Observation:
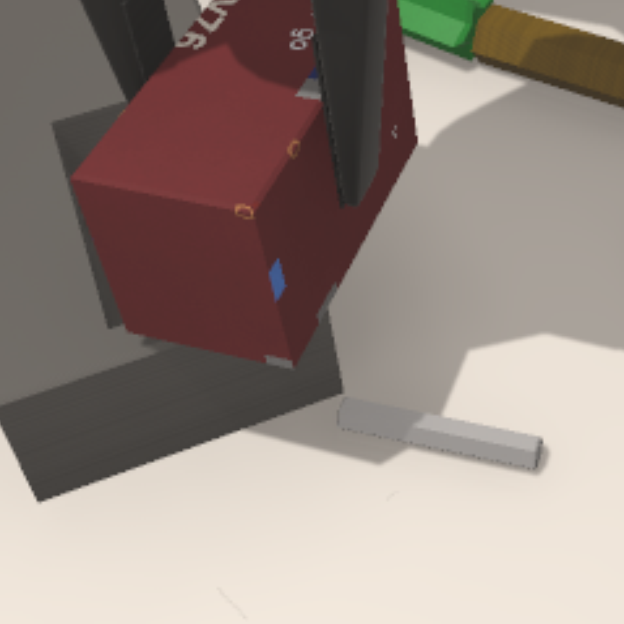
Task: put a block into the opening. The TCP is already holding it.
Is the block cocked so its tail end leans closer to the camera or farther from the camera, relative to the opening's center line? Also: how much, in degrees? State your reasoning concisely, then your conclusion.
If it were straight, the block would be seen about 44° from end-on
It's seen about 46° from end-on
Its tail end leans 46 - 44 = 2° farther from the camera, so its leading end points closer to the camera
Answer: Farther, 2°
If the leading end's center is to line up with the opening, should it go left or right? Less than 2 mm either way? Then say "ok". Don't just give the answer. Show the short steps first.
Leading end at [282, 234], opening at [160, 192]
Gap along the axis ≈ 3.4 mm
Pushed straight in, it lands at [285, 246]
Its miss has a component of 107.1 px right
Scale that way ≈ 5.53 px/mm
Offset = 107.1 / 5.53 = 19.4 mm
Answer: Left
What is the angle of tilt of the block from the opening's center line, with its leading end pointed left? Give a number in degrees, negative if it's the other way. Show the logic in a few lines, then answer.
Leading end at [282, 234]
30 mm back along its center line: [251, 107]
If it were straight, that would be at [256, 111]
The difference has a component of 3.2 px left
At about 6.14 px/mm, that's 3.2 / 6.14 = 0.5 mm
Its tail end leans asin(0.5 / 30) = 1° that way, so its leading end points right
Answer: -1
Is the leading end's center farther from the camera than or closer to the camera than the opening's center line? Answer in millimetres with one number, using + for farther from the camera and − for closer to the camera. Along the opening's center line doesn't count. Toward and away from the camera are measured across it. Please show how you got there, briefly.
Leading end at [282, 234], opening at [160, 192]
Gap along the axis ≈ 3.4 mm
Pushed straight in, it lands at [285, 246]
Its miss has a component of 83.1 px closer to the camera
Scale that way ≈ 3.83 px/mm
Offset = 83.1 / 3.83 = 21.7 mm
Answer: -21.7
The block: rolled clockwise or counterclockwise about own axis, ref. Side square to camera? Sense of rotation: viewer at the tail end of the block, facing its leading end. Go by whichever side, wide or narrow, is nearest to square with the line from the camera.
Clockwise
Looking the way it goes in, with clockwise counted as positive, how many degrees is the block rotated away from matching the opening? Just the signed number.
+41
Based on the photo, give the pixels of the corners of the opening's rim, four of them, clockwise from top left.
[50, 122], [205, 78], [284, 271], [108, 329]
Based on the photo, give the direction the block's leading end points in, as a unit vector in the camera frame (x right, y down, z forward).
[0.05, 0.75, 0.66]
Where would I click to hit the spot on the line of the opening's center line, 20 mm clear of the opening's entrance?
[138, 115]
